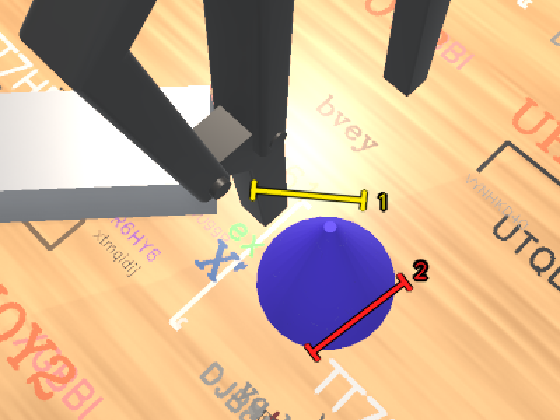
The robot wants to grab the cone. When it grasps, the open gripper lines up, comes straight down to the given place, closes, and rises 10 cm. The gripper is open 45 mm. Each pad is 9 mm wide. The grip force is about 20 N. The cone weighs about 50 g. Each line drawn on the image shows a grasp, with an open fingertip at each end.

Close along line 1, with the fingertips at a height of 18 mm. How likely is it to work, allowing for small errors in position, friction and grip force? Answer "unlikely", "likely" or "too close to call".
unlikely
